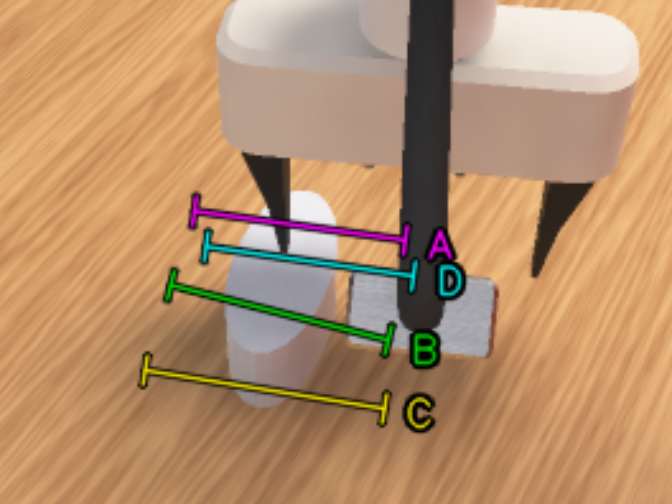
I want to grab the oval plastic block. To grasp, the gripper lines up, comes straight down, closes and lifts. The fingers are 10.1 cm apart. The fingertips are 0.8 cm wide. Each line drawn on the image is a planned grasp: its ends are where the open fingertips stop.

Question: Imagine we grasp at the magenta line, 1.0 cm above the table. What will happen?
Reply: It slips out as the fingers close.
